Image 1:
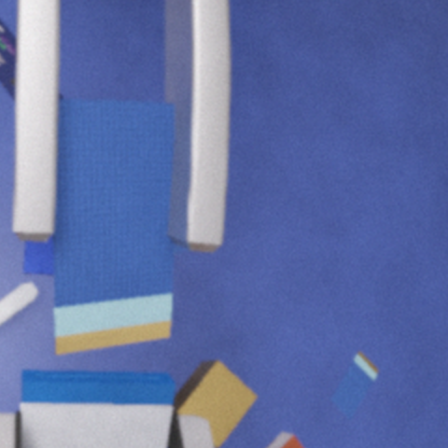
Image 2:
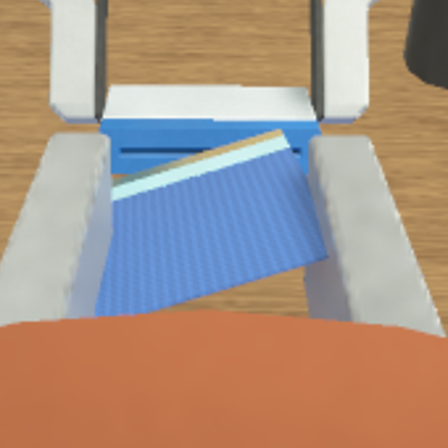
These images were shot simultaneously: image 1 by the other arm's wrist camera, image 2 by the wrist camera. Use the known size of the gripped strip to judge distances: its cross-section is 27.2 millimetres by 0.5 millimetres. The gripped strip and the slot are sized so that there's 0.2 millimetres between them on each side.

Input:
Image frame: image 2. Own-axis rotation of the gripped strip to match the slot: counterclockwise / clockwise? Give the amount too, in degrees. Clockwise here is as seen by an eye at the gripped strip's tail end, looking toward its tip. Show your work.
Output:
Across its tip, its midline runs from (107, 182) to (275, 131)
Matched to the slot, that would run from (103, 158) to (279, 155)
So it's rolled about 17° counterclockwise
=> 17° clockwise
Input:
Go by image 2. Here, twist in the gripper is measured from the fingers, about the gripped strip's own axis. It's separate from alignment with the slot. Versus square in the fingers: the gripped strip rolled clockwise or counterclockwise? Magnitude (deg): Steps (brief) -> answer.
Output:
Across its tip, its midline runs from (107, 182) to (275, 131)
Square in the fingers, that would run from (103, 158) to (279, 156)
So it's rolled about 17° counterclockwise
=> 17° counterclockwise
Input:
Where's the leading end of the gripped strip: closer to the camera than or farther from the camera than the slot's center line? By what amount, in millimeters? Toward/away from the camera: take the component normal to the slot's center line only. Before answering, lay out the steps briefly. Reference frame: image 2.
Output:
Image 2: tip at (191, 157), slot at (209, 152)
Image 1: tip at (115, 345), slot at (98, 376)
Let g be the gap along the axis, d the offset away from image 2's camera, and s the offset to the right in image 2
s ≈ -2.7 mm
In image 2 it looks 0.7 mm out along the axis: 0.34 g + 0.94 d + 0.02 s = 0.7
In image 1 it looks 7.0 mm out along the axis: 0.94 g + 0.35 d - 0.06 s = 7.0
Solving: g = 8.1 mm, d = -2.1 mm
=> 2.1 mm closer
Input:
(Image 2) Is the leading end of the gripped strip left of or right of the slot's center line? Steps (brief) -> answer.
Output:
Tip at (191, 157), slot at (209, 152)
Gap along the axis ≈ 8.1 mm
Pushed straight in, it lands at (191, 139)
Its miss has a component of 17.6 px left
Scale that way ≈ 6.51 px/mm
Offset = 17.6 / 6.51 = 2.7 mm
=> left
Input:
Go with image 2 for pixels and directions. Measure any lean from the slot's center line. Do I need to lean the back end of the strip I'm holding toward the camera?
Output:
No.
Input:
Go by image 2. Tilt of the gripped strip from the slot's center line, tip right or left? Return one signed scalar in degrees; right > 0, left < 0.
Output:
-4
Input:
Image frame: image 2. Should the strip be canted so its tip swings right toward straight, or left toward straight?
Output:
Right
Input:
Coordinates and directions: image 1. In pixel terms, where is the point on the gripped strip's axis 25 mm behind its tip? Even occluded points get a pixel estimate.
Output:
(116, 228)
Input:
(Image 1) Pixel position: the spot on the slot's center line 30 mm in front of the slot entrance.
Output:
(107, 240)
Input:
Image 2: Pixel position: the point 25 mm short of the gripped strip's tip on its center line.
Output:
(203, 211)
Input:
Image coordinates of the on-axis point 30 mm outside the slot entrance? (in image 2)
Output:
(211, 231)
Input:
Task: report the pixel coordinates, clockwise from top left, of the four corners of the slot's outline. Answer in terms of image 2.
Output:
(121, 149), (297, 149), (297, 155), (121, 154)
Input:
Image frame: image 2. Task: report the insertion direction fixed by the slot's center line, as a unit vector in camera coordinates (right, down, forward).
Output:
[0.01, -0.32, 0.95]
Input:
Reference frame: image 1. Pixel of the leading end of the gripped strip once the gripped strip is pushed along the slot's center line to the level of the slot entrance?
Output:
(112, 380)
